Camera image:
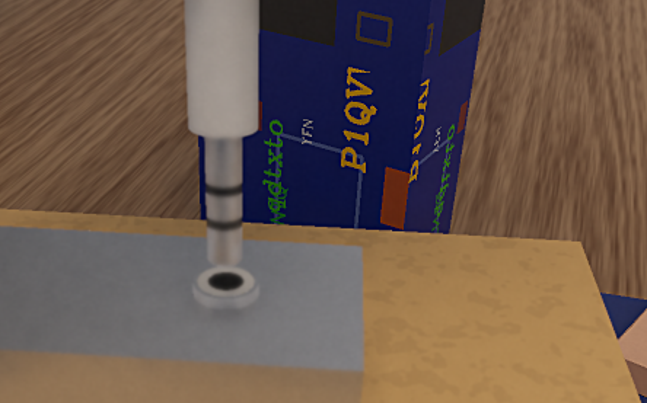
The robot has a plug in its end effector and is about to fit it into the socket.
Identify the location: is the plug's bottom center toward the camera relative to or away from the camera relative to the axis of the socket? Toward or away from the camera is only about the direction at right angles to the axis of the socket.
Toward
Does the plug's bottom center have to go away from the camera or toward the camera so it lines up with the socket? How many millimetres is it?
Away, 8.5 mm
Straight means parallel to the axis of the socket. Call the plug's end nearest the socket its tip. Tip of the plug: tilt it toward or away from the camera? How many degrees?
Away, 6°
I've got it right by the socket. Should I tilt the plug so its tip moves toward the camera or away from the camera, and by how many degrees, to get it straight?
Tip away from the camera, 6°
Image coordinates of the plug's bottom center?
(224, 262)
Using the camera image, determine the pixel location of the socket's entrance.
(225, 281)
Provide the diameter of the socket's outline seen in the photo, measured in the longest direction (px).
36 px
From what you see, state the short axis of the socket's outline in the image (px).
19 px
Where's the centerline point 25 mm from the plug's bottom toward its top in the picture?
(221, 4)
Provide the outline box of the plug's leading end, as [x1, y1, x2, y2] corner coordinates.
[213, 257, 236, 267]
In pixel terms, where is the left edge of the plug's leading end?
(213, 262)
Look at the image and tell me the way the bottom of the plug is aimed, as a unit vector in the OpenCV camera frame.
[-0.02, 0.85, 0.53]
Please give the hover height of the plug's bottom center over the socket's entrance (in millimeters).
7.5 mm
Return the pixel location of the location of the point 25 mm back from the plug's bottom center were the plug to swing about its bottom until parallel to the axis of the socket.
(222, 11)
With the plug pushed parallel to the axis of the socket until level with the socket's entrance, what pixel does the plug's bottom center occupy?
(225, 323)
